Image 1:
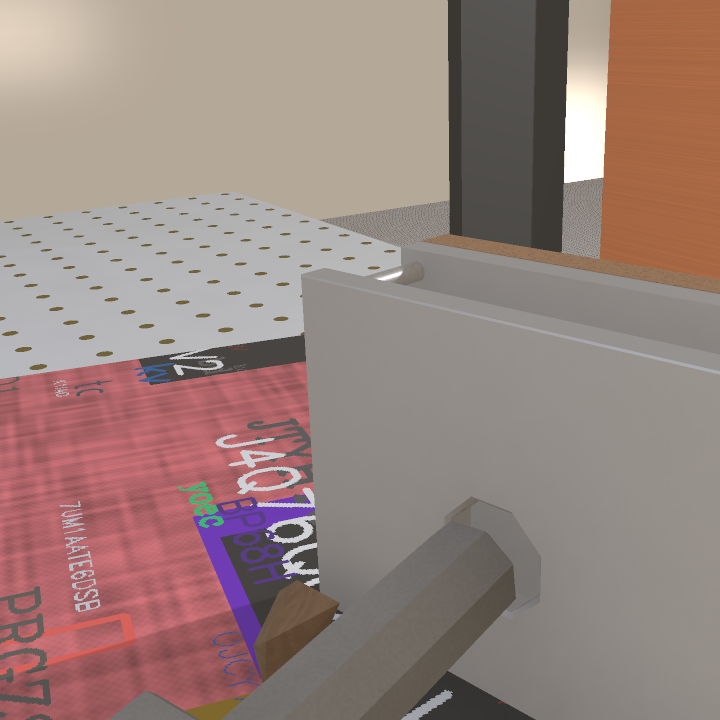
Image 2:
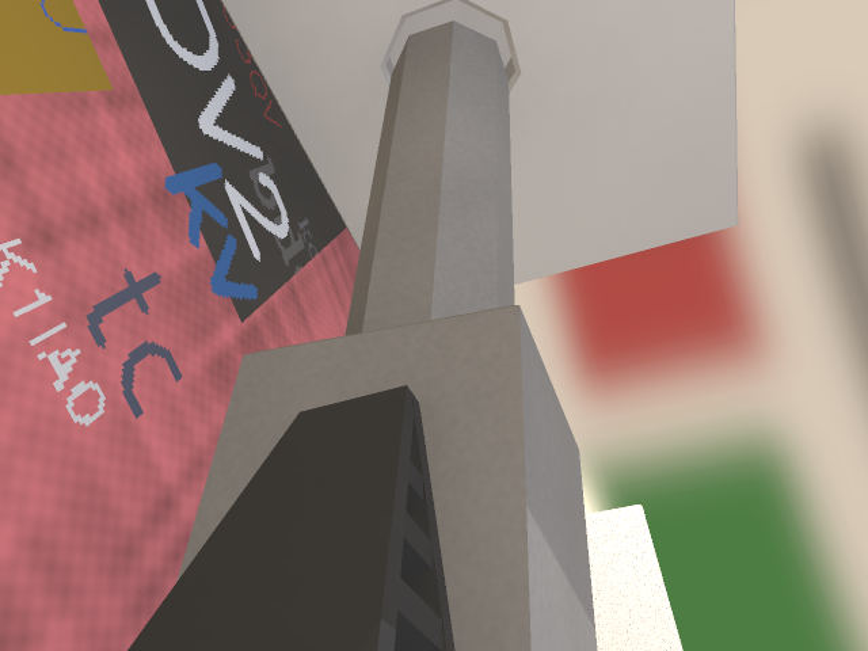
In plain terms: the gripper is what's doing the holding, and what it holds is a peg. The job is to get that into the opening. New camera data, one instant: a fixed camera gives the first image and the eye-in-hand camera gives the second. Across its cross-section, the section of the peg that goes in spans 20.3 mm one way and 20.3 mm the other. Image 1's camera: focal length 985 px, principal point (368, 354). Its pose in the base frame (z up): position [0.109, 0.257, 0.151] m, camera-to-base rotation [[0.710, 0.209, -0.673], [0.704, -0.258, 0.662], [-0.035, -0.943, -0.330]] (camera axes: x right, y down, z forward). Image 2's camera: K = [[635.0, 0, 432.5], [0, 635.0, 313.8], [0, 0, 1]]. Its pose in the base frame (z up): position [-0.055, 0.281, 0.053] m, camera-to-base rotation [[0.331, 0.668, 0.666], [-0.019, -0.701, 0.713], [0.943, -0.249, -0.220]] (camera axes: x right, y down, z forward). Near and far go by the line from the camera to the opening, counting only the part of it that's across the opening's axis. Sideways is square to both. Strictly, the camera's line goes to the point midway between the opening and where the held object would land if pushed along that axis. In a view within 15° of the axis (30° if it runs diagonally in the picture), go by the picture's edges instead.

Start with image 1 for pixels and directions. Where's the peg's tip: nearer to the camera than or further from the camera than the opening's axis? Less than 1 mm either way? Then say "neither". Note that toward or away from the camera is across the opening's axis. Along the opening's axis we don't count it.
neither
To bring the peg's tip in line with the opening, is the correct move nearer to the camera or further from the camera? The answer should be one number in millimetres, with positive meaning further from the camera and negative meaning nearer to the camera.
-0.7
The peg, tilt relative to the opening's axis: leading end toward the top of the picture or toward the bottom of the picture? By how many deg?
8 deg up
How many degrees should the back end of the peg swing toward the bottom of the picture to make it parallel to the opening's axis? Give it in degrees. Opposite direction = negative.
-8
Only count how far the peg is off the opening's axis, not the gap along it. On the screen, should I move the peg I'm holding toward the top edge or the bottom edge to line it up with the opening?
bottom
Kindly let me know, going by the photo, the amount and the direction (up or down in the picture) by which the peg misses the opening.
Up, 0.6 mm
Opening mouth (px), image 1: (490, 558)
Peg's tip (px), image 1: (475, 563)
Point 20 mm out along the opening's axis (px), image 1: (427, 598)
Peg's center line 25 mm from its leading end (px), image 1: (403, 632)
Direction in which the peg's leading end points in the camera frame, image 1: [0.63, -0.38, 0.68]
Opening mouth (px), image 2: (451, 70)
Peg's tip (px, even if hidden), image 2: (450, 74)
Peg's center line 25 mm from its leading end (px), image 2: (444, 158)
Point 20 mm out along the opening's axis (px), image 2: (455, 119)
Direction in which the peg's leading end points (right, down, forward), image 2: [0.06, -0.78, 0.62]
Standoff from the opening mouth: 3.9 mm
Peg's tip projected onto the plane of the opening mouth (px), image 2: (449, 65)
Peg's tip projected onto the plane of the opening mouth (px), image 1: (487, 556)
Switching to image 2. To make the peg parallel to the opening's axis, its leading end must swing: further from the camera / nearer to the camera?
Further
